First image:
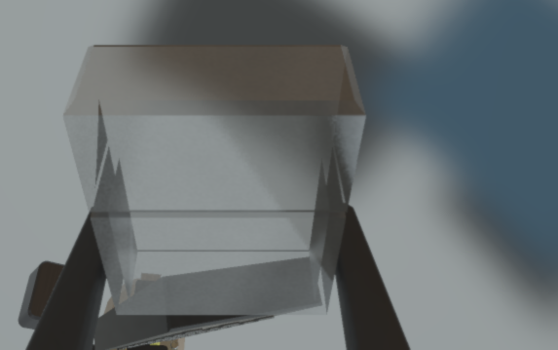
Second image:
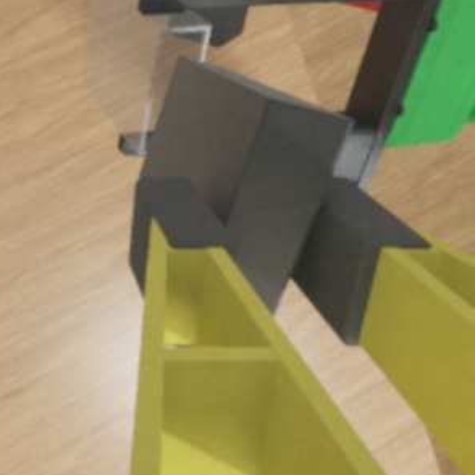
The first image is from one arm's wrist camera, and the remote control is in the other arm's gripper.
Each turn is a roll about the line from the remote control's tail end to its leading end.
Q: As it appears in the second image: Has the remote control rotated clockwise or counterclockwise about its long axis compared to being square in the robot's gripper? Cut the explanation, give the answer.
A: Clockwise
